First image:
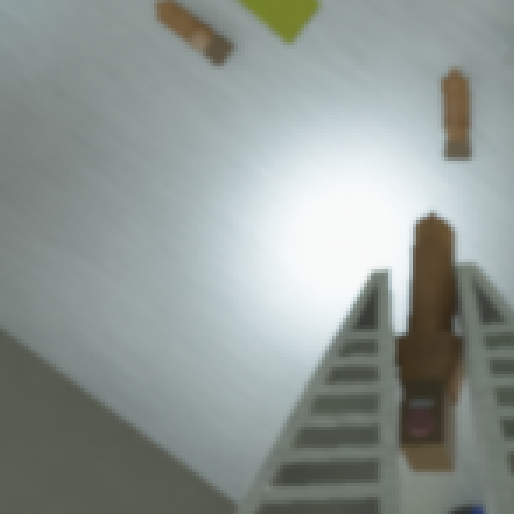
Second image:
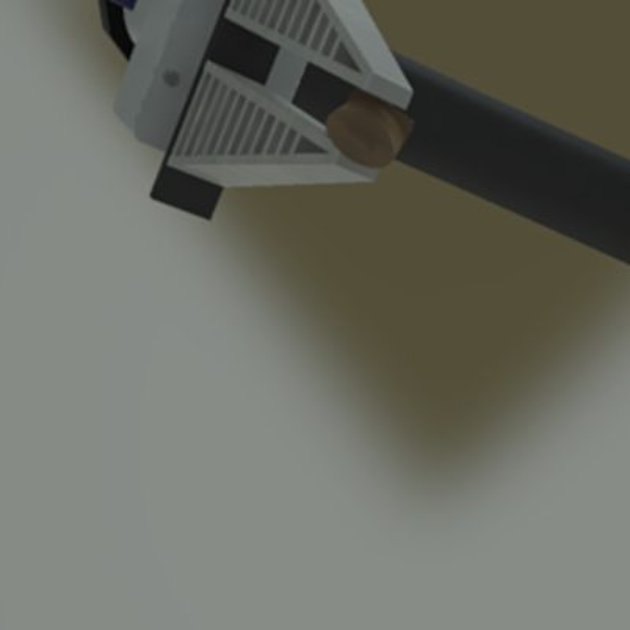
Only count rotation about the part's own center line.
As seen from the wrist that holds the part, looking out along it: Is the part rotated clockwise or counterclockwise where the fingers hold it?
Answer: Counterclockwise

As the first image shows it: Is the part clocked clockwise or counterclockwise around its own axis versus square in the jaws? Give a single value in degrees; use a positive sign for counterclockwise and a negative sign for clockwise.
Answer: 9.7
